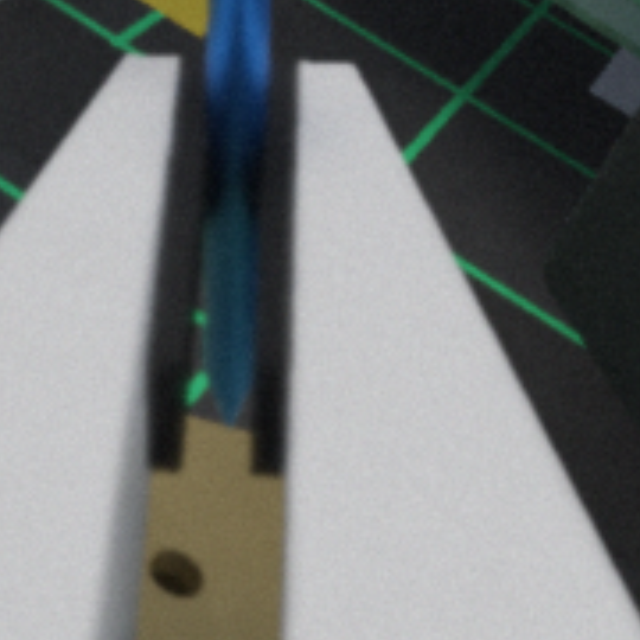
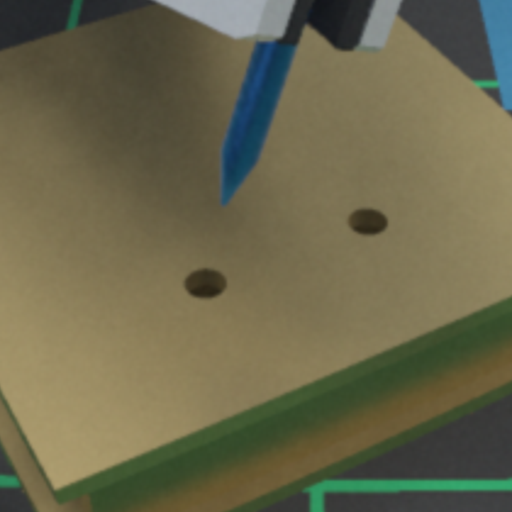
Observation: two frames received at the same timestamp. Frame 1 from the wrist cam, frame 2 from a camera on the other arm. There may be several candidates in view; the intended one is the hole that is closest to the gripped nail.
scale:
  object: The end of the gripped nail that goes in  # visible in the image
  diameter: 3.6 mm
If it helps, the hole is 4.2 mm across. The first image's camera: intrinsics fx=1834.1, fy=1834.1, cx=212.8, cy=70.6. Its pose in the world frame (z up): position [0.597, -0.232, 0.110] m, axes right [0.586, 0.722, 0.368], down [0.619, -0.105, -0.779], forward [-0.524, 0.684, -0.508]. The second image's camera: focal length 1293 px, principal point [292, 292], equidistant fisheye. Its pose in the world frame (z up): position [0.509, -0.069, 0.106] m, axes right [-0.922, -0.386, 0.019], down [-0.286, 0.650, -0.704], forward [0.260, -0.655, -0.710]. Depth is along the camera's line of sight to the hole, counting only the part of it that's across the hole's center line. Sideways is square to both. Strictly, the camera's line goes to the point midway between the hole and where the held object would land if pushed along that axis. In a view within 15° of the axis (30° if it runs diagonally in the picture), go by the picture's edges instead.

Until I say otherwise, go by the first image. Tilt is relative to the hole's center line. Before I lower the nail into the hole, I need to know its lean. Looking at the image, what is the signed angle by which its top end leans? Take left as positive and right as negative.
18°

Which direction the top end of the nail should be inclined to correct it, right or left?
It should be inclined to the right.

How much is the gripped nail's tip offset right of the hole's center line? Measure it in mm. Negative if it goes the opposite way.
-1.8

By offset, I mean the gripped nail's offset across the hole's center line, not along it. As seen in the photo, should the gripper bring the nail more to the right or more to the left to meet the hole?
It should bring it more to the right.

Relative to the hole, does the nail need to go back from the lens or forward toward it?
Forward toward the lens, 2.3 mm.

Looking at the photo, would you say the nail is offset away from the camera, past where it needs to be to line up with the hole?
Yes

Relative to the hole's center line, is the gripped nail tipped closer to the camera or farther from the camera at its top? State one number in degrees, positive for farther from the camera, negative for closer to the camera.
-11

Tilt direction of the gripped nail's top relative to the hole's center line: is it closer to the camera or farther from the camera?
Closer
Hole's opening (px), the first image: [176, 573]
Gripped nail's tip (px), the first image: [228, 425]
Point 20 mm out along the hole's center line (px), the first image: [287, 375]
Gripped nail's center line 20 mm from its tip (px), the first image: [234, 201]
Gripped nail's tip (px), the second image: [223, 204]
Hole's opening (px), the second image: [205, 283]
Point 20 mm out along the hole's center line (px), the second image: [199, 120]
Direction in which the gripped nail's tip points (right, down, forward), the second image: [-0.30, 0.81, 0.50]
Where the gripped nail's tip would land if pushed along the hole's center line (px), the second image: [225, 298]
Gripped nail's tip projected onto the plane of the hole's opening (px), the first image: [165, 540]
